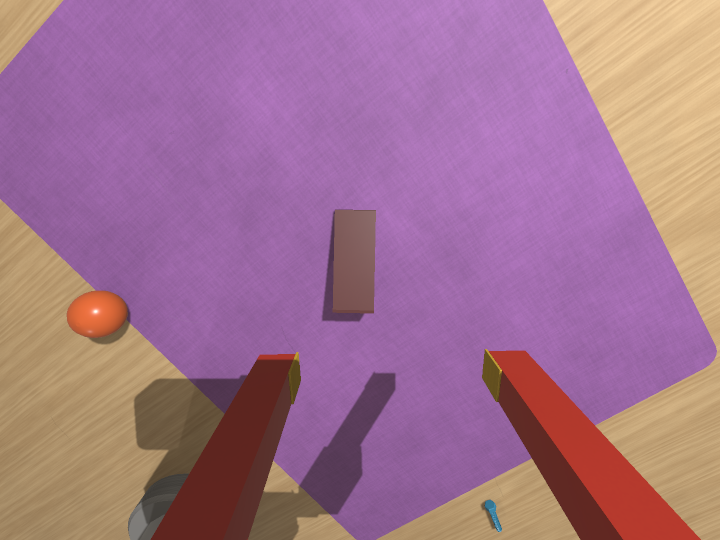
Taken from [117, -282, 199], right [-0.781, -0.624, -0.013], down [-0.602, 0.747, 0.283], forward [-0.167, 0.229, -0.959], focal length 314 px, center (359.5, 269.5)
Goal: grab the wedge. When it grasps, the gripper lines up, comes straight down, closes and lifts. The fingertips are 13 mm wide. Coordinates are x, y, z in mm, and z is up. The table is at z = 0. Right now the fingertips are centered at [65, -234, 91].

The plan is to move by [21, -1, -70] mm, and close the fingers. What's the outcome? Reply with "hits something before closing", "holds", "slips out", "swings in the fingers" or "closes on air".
closes on air

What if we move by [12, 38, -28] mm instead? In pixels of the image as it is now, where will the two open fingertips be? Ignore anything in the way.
[248, 372] and [392, 370]

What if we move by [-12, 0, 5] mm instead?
[322, 390] and [510, 387]

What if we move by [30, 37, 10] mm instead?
[172, 403] and [363, 401]

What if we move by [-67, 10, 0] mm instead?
[409, 465] and [575, 464]

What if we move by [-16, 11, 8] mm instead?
[313, 421] and [501, 419]

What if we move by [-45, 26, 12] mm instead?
[347, 488] and [527, 487]

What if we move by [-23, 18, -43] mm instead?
[330, 366] and [461, 364]
